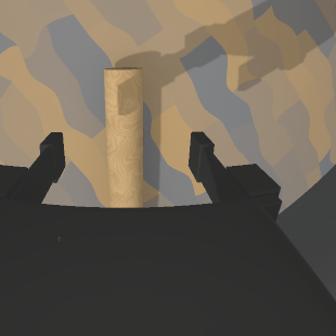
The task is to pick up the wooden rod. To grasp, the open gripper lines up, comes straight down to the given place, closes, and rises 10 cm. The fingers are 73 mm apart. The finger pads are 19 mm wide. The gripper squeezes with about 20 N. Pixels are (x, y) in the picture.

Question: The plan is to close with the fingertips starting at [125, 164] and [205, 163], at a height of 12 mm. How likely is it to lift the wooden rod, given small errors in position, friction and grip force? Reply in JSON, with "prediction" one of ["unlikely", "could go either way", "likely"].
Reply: {"prediction": "unlikely"}
